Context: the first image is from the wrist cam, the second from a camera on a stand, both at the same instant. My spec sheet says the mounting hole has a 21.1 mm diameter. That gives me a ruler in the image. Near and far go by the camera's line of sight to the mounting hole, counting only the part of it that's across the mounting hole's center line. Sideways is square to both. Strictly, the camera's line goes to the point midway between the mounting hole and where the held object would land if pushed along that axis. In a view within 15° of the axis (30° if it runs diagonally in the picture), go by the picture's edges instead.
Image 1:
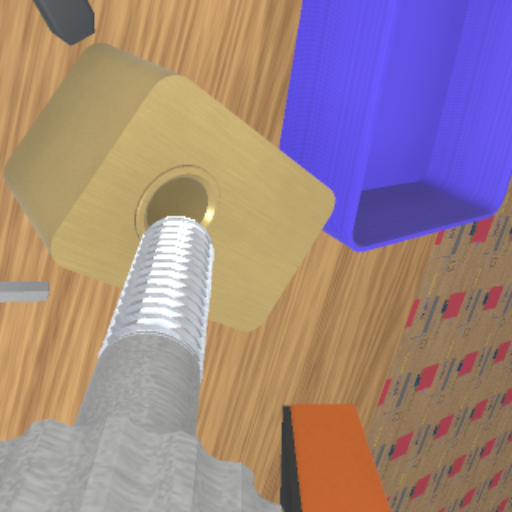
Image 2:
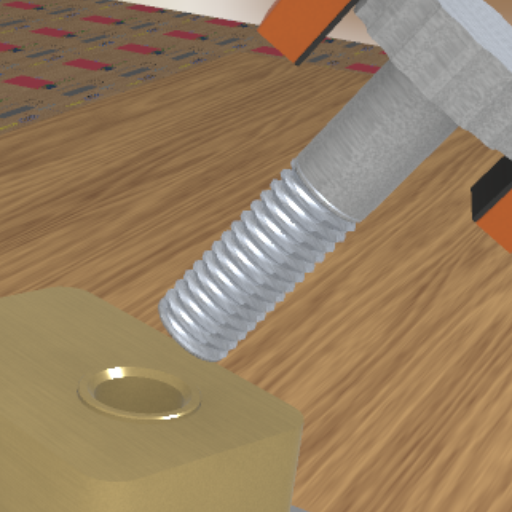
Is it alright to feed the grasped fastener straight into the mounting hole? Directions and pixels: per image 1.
Not yet. Tilt the grasped fastener's tail end 25° toward the top of the picture and 25° away from the viewer, pivoting on its tip. Shift the grasped fastener 8 mm toward the top of the picture and 6 mm away from the viewer. Then push it straight in.
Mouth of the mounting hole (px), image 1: [181, 211]
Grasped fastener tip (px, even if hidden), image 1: [177, 247]
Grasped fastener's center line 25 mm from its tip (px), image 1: [164, 304]
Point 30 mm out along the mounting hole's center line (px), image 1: [236, 258]
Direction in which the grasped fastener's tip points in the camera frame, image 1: [-0.02, -0.31, 0.95]
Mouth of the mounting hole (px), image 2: [139, 389]
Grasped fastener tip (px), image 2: [189, 330]
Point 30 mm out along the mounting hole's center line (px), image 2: [151, 268]
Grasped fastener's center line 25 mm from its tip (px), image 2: [263, 256]
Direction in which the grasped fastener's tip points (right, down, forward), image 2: [-0.60, 0.65, 0.47]
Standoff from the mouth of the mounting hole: 16 mm
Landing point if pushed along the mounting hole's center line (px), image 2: [182, 395]
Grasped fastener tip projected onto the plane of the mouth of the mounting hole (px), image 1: [150, 221]
